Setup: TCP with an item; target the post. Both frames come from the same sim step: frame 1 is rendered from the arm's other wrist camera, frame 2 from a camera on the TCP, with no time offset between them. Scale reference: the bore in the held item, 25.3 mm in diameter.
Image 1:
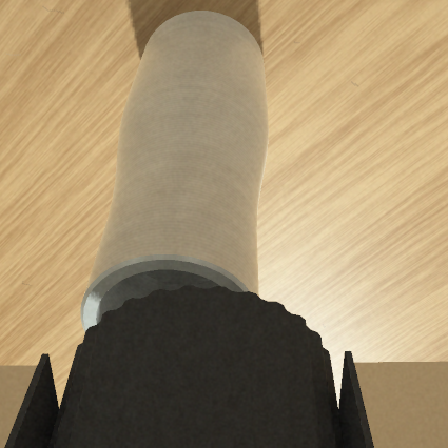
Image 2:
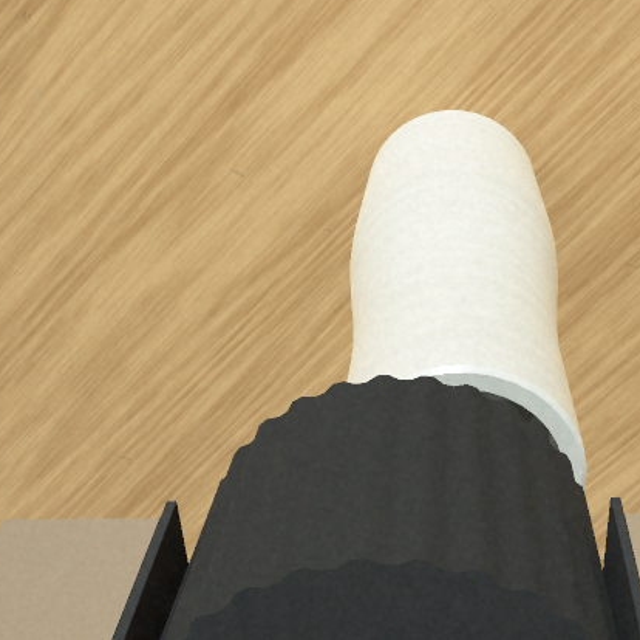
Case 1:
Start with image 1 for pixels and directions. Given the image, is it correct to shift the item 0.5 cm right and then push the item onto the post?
No. That move goes the wrong way. Shift the item 0.5 cm left. Then guide it straight on.
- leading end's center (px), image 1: (203, 378)
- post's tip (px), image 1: (170, 324)
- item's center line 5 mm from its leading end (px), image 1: (201, 415)
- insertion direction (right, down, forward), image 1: [-0.01, -0.54, 0.84]
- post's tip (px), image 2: (459, 481)
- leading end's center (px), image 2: (402, 539)
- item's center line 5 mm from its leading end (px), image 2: (399, 584)
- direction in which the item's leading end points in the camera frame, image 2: [-0.03, -0.35, 0.94]
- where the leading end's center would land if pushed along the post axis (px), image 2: (406, 477)
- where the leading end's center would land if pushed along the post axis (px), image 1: (207, 326)
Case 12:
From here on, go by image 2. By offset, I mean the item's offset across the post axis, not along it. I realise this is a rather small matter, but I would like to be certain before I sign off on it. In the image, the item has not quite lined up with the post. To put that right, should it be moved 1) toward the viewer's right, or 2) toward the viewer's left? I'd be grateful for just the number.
1
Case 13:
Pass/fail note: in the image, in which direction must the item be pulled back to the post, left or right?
Right
